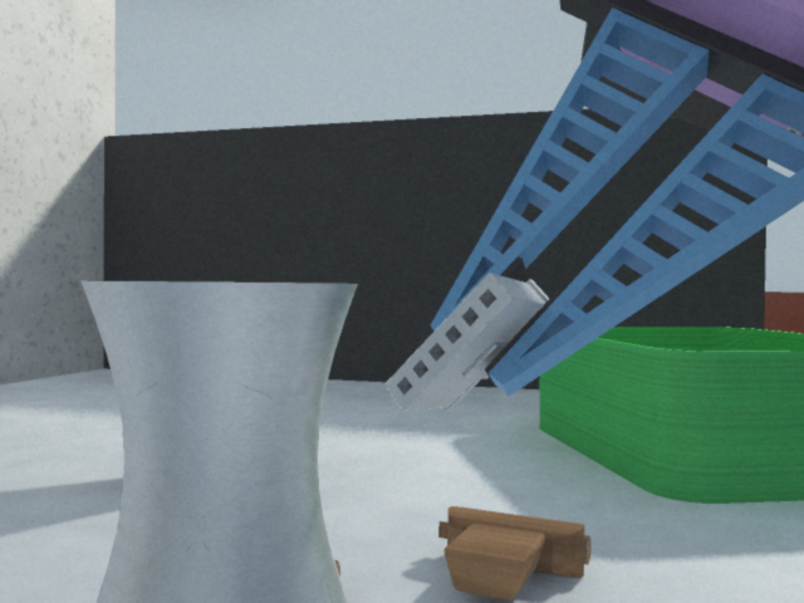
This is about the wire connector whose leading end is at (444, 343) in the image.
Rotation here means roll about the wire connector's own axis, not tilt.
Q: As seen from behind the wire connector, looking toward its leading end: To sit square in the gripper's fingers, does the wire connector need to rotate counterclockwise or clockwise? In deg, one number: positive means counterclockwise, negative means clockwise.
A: -11.5

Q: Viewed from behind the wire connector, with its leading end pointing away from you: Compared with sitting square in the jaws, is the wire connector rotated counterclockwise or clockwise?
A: counterclockwise

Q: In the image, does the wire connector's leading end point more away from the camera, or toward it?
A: toward
